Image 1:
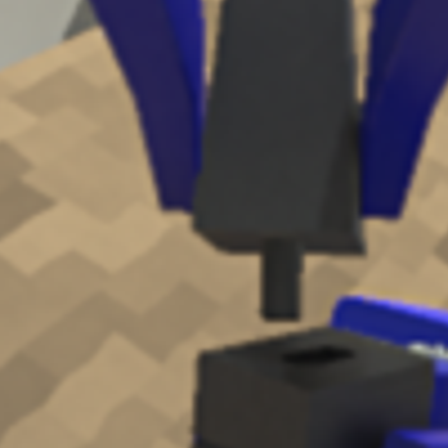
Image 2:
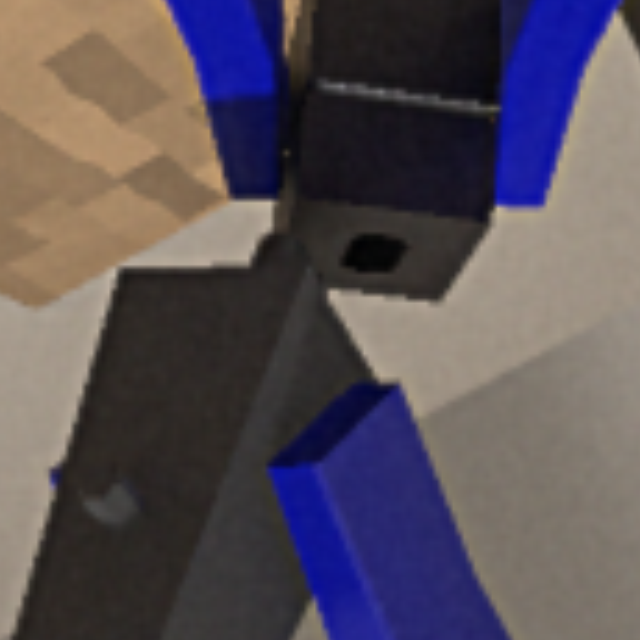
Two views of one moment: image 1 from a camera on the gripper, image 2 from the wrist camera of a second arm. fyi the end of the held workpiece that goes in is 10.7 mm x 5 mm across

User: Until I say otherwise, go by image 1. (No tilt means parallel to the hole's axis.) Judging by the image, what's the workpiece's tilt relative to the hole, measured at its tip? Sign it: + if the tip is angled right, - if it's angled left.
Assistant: 3°
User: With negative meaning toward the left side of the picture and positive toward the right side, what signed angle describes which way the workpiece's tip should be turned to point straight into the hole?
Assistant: -3°
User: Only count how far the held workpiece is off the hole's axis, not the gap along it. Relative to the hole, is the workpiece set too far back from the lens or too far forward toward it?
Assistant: Too far back from the lens, 6.3 mm.
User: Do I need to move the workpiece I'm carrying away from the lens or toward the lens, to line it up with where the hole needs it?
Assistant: I need to move it toward the lens.
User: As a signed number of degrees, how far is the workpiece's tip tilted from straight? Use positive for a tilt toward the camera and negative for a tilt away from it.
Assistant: +19°
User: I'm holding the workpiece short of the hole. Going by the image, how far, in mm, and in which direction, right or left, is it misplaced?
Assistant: 5.4 mm, left
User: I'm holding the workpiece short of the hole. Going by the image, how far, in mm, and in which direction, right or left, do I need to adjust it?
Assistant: 5.4 mm, right
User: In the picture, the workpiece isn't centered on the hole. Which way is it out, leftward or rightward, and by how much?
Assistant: Leftward, 5.4 mm
